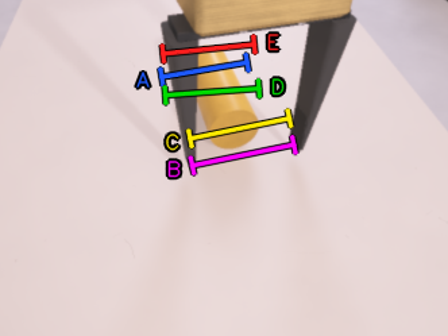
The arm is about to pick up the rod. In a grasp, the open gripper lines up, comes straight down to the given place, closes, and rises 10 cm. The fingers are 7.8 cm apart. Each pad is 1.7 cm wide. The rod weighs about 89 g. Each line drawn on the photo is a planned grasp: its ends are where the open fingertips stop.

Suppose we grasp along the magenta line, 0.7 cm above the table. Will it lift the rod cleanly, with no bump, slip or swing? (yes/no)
no
